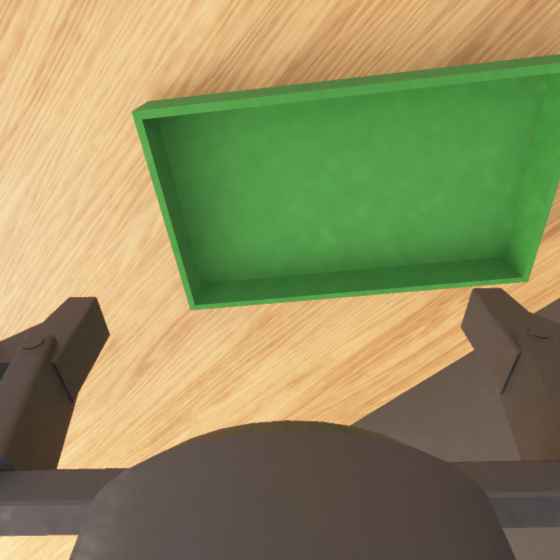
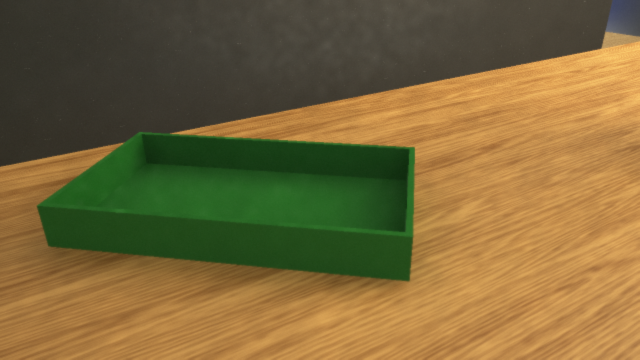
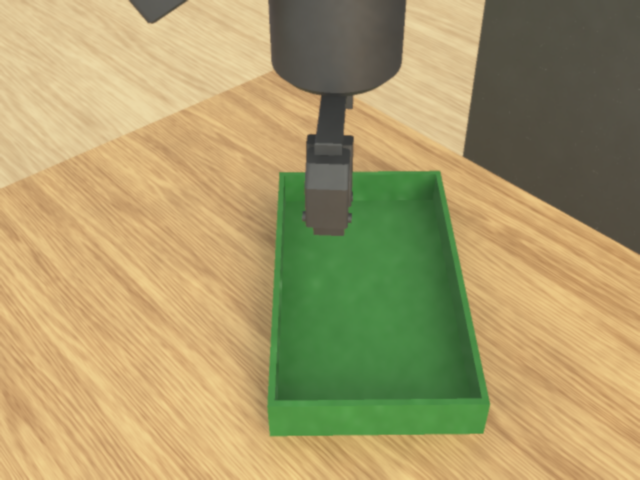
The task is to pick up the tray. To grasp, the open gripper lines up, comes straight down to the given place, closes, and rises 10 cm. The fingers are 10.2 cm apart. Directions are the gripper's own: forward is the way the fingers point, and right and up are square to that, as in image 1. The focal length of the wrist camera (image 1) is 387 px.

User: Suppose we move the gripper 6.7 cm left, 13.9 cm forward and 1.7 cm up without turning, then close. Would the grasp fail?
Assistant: No

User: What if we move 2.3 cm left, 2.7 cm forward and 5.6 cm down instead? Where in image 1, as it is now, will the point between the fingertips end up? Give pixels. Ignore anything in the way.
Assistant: (230, 378)

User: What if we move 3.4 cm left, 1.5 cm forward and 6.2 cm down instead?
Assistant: (202, 409)

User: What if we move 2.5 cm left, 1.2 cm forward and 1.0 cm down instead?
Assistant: (206, 315)

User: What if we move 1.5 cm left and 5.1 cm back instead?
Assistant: (203, 500)

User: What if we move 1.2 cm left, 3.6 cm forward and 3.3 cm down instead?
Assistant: (254, 320)

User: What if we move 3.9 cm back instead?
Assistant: (287, 439)

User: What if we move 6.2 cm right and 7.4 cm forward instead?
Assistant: (421, 203)

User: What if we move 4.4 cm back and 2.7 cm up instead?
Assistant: (285, 357)
